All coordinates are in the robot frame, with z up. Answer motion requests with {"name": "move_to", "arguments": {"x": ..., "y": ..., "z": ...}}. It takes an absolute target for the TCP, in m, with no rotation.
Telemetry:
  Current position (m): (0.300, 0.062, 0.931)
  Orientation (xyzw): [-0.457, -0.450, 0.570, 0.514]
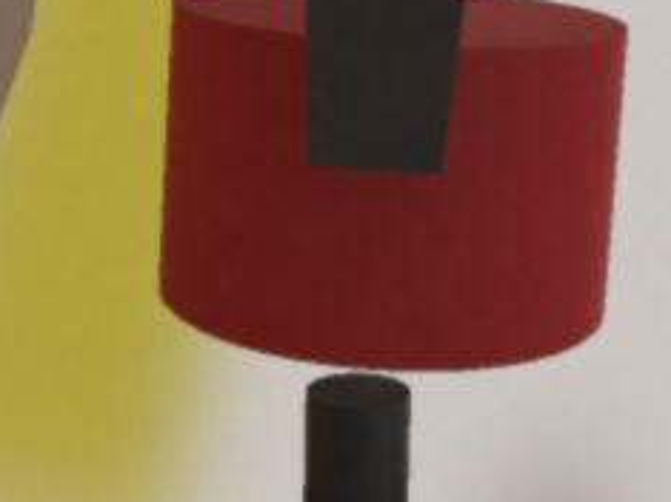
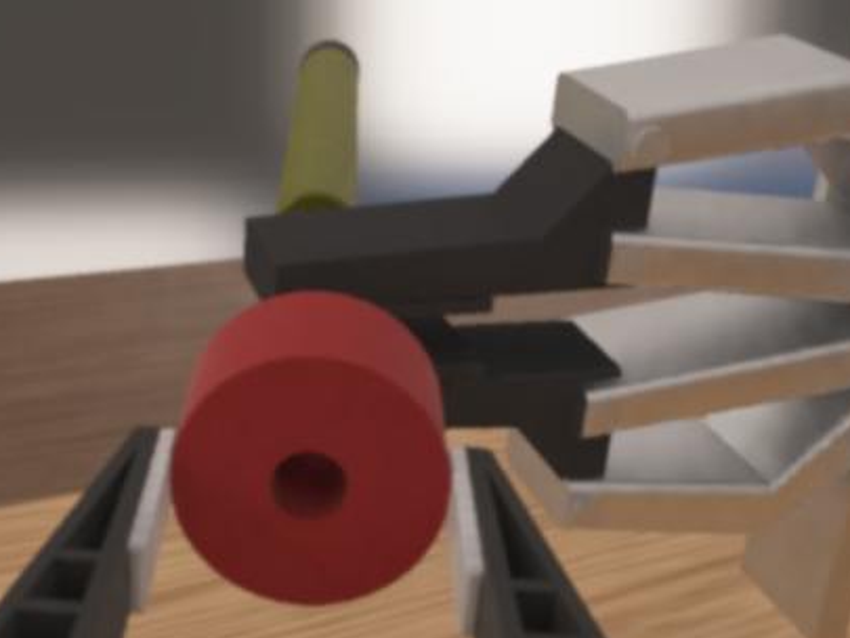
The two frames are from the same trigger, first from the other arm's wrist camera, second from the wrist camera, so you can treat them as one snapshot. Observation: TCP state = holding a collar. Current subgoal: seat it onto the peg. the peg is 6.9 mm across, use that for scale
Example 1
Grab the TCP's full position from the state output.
(0.300, 0.062, 0.931)
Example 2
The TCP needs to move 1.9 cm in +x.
{"name": "move_to", "arguments": {"x": 0.319, "y": 0.062, "z": 0.931}}
